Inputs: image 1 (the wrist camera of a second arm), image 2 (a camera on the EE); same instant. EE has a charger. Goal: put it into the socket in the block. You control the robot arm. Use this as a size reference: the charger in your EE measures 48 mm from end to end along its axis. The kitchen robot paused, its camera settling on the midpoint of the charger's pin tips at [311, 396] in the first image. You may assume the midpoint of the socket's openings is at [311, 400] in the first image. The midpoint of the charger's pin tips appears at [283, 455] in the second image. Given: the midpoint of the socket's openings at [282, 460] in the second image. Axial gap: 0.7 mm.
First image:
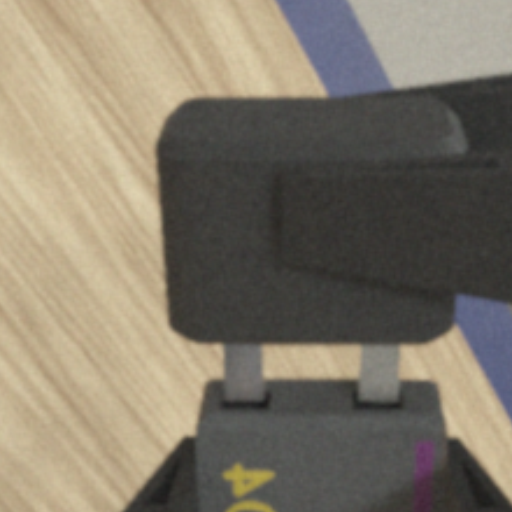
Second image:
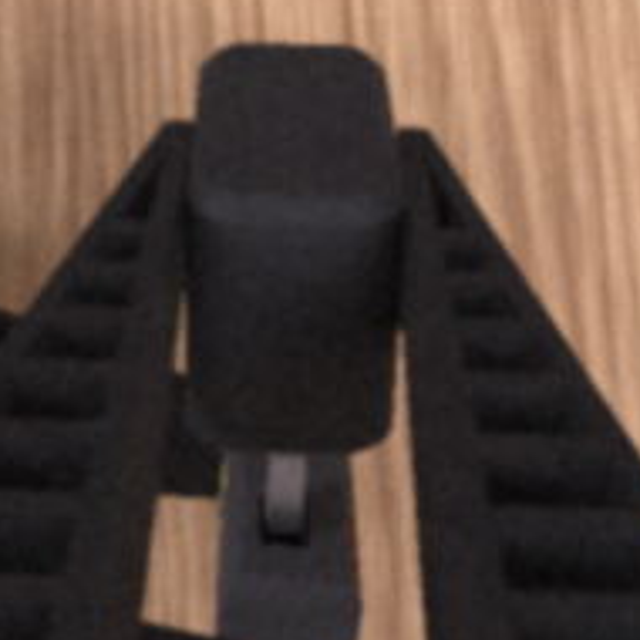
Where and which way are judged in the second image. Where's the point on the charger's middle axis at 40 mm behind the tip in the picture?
[293, 174]

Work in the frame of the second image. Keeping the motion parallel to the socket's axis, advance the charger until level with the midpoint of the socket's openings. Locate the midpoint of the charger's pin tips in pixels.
[283, 460]

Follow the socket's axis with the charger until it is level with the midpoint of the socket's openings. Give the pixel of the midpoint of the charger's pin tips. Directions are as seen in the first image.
[311, 399]

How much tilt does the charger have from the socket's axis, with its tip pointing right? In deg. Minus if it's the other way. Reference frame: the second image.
4

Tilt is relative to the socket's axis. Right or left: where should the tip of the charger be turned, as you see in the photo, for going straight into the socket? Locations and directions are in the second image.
left

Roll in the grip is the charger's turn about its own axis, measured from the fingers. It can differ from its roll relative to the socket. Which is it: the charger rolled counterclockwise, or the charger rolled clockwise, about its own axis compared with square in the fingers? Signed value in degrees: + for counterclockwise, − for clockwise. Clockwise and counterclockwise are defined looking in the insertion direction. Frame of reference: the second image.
2

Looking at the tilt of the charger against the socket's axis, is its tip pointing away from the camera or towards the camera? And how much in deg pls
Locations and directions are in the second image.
0°

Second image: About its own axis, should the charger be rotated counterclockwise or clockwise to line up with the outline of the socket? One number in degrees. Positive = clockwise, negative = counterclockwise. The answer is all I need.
0
